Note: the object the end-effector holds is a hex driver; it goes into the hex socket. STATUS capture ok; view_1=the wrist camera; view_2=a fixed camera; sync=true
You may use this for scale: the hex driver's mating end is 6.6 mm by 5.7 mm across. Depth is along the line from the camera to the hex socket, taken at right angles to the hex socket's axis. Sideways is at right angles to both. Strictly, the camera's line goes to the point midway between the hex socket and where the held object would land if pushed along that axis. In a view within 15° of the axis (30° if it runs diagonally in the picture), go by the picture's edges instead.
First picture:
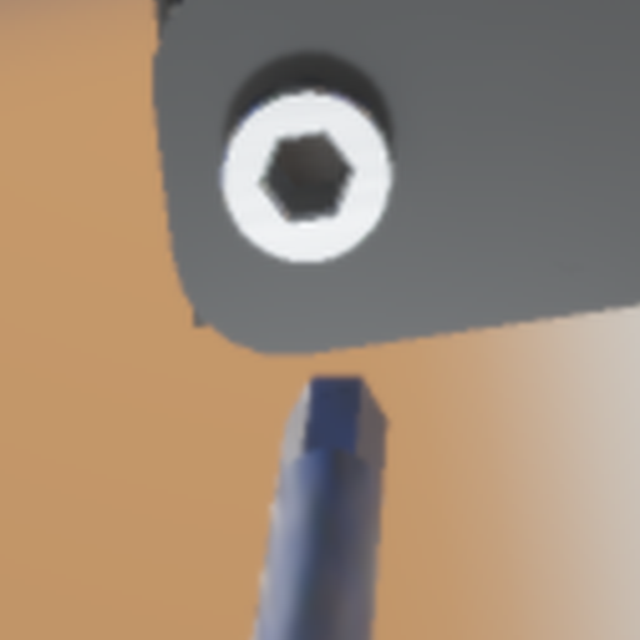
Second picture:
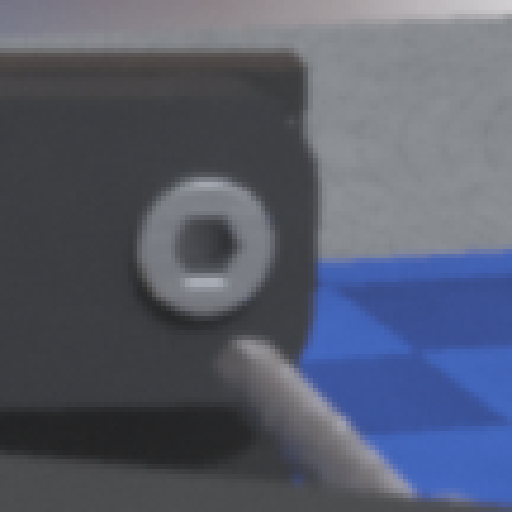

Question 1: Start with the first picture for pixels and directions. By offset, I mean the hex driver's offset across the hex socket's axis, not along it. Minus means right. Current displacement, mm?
-4.2 mm
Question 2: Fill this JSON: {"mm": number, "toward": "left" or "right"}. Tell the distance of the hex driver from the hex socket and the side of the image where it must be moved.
{"mm": 4.2, "toward": "left"}
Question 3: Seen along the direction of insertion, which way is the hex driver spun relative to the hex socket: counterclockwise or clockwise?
It's spun clockwise.
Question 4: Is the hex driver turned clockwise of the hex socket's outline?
Yes.
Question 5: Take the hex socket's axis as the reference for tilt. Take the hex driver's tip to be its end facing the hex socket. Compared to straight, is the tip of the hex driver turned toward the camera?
Yes
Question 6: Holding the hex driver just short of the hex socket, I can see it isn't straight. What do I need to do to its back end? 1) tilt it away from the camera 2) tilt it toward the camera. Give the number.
2
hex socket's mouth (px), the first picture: (307, 176)
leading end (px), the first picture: (337, 416)
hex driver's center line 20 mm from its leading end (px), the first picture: (317, 599)
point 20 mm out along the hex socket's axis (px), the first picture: (294, 263)
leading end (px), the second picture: (243, 368)
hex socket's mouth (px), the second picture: (206, 250)
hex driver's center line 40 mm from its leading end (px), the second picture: (335, 463)
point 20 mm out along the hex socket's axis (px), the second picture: (238, 301)
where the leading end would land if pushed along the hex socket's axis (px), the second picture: (168, 242)
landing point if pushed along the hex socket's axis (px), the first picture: (356, 179)
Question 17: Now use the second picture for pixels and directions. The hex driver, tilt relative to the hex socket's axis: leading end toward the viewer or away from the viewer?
away
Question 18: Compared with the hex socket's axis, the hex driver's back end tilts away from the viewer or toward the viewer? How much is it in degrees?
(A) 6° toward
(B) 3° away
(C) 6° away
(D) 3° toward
D
